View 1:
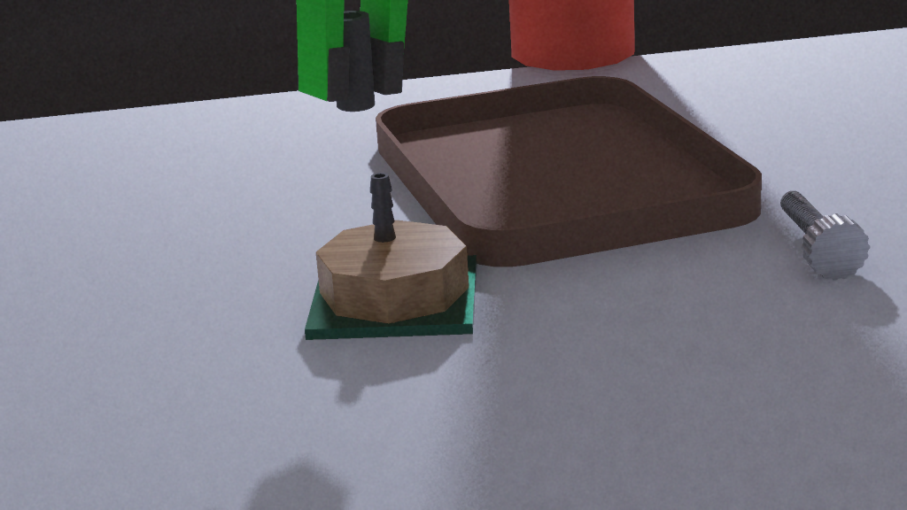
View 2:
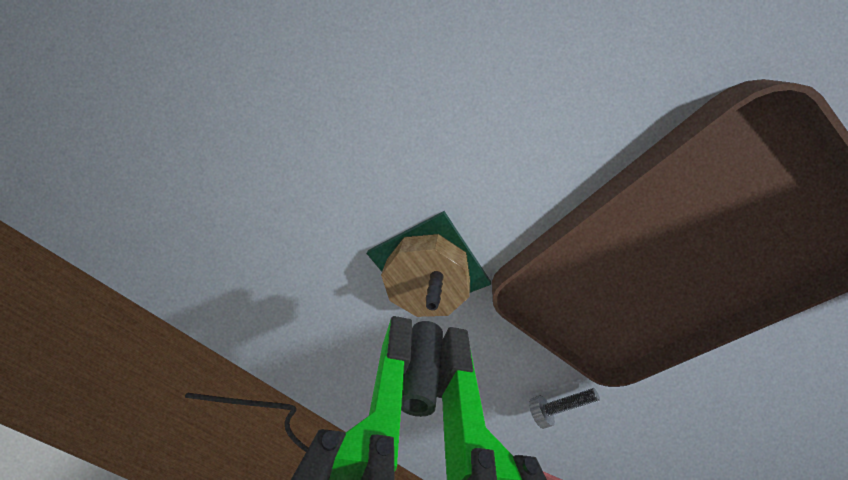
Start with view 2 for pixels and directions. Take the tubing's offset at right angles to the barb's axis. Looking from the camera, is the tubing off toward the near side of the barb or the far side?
Near side

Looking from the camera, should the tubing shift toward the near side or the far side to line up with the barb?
Far side
